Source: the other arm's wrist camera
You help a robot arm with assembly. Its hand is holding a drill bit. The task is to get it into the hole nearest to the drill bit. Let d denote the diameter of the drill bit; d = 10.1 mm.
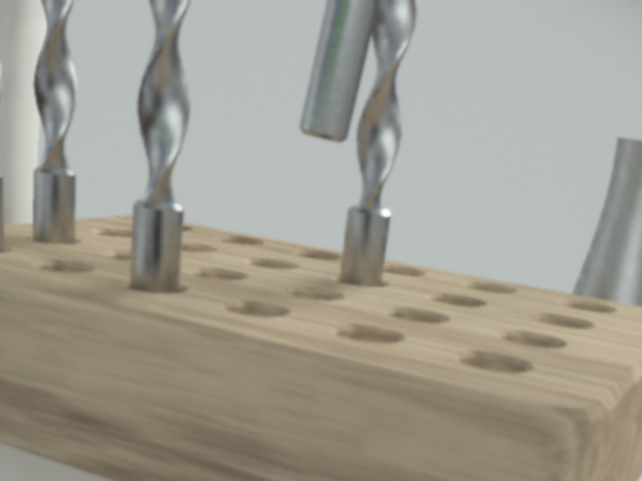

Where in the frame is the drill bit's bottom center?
(322,138)
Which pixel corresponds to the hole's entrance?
(313,293)
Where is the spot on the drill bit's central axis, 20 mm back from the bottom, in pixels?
(345,33)
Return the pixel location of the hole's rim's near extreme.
(312,298)
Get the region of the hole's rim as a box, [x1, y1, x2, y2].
[286, 287, 340, 299]
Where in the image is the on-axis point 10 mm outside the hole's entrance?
(318,246)
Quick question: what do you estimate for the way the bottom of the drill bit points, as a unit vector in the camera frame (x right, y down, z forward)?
[-0.22, 0.91, 0.34]
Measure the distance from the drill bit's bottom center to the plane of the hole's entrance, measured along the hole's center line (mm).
31.6 mm
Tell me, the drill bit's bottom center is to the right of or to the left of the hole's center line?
Left
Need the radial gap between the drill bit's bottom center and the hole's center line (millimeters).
1.7 mm
